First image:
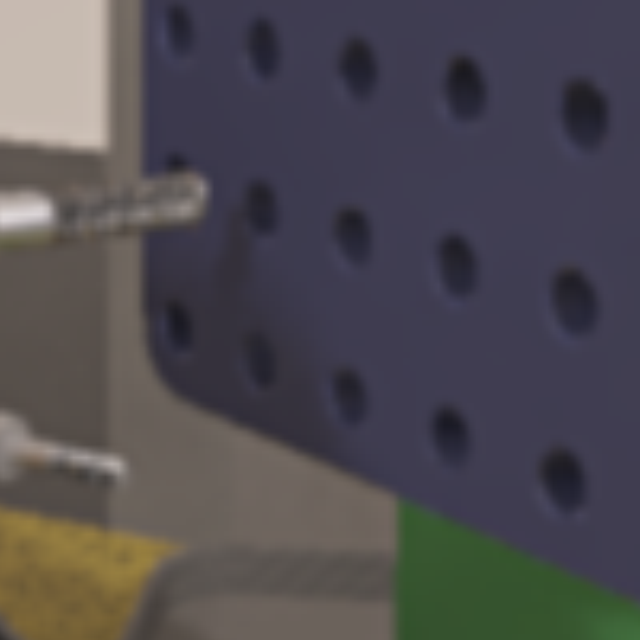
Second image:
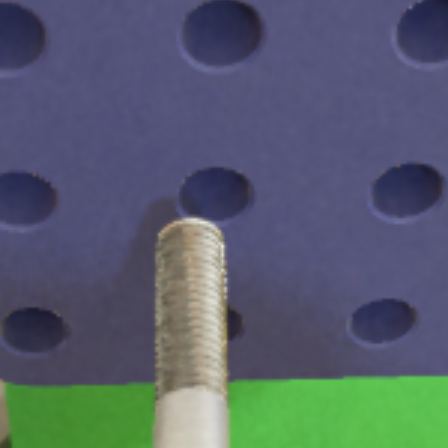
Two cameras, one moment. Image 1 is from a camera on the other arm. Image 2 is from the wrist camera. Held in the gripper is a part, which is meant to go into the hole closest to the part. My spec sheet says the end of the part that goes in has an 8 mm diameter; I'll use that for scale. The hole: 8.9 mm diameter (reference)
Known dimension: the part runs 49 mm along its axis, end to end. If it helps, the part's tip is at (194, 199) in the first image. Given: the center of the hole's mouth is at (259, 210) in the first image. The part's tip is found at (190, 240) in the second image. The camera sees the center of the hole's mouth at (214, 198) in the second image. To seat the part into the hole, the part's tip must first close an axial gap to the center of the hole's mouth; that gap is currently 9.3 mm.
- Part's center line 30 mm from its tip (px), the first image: (11, 222)
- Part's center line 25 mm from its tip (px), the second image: (191, 409)
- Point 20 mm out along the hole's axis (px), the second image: (226, 317)
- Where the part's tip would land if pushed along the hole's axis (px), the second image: (186, 186)
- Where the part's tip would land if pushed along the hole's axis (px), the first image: (246, 194)
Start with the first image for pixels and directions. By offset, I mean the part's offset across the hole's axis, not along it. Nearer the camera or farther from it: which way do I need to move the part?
Nearer the camera.
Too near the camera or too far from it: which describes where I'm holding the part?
Too far from it.
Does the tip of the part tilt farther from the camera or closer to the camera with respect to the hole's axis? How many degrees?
Closer, 3°
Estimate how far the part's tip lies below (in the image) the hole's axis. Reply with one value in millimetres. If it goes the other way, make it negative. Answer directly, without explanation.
-2.7
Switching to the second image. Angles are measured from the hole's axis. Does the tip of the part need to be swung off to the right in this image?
No.
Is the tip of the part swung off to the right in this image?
Yes.
